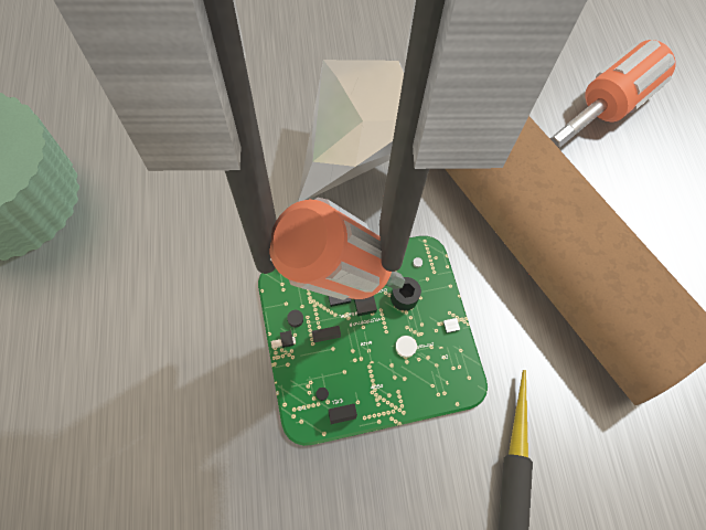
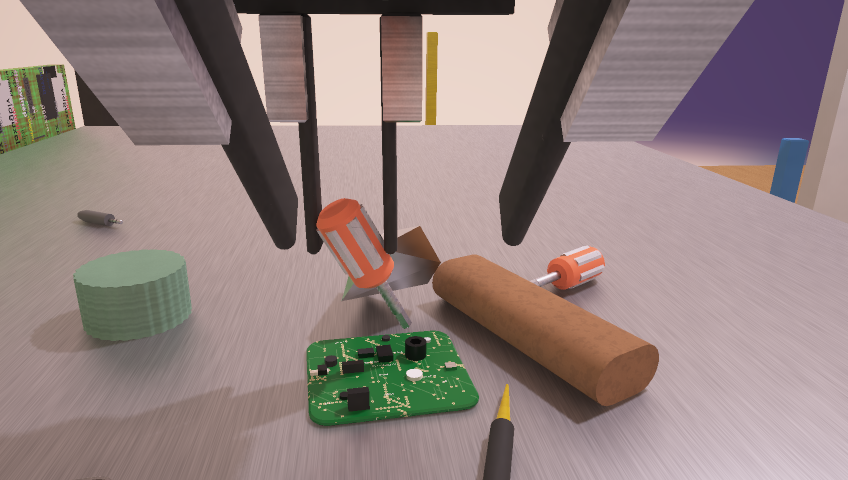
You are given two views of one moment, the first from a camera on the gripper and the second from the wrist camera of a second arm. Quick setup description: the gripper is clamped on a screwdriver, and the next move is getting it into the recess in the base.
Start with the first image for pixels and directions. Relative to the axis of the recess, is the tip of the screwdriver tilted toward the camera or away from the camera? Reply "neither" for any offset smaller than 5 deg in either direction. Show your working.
Tip at [397, 281]
50 mm back along its center line: [339, 255]
If it were straight, that would be at [418, 214]
The difference has a component of 53.6 px toward the camera
At about 3.24 px/mm, that's 53.6 / 3.24 = 16.5 mm
Its top leans asin(16.5 / 50) = 19° that way, so its tip points away from the camera
Answer: away

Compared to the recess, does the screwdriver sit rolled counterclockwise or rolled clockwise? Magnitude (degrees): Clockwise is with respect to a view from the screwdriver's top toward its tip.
11 deg clockwise

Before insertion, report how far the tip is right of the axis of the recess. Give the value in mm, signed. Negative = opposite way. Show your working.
Tip at [397, 281], recess at [406, 290]
Gap along the axis ≈ 9.0 mm
Pushed straight in, it lands at [395, 290]
Its miss has a component of 11.2 px left
Scale that way ≈ 2.7 px/mm
Offset = 11.2 / 2.7 = 4.1 mm
Answer: -4.1

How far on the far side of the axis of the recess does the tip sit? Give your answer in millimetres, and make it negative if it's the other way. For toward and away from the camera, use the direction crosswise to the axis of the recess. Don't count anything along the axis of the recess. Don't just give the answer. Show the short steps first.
The first image: tip at [397, 281], recess at [406, 290]
The second image: tip at [407, 325], recess at [415, 341]
Let g be the gap along the axis, d the offset away from the first image's camera, and s the offset to the right in the first image
s ≈ -4.1 mm
In the first image it looks 1.9 mm out along the axis: 0.38 g + 0.93 d + 0.02 s = 1.9
In the second image it looks 7.8 mm out along the axis: 0.87 g + 0.46 d - 0.17 s = 7.8
Solving: g = 9.0 mm, d = -1.5 mm
Answer: -1.5
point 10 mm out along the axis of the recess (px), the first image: [410, 280]
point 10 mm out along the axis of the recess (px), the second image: [416, 323]
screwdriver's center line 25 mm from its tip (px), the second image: [384, 288]
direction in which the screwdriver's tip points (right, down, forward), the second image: [0.42, 0.77, 0.48]
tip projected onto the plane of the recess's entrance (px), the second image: [406, 341]

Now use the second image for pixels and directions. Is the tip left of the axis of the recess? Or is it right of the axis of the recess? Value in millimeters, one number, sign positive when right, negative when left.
-4.4

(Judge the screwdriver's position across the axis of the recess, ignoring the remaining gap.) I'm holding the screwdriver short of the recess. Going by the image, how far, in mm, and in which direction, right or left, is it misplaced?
4.4 mm, left
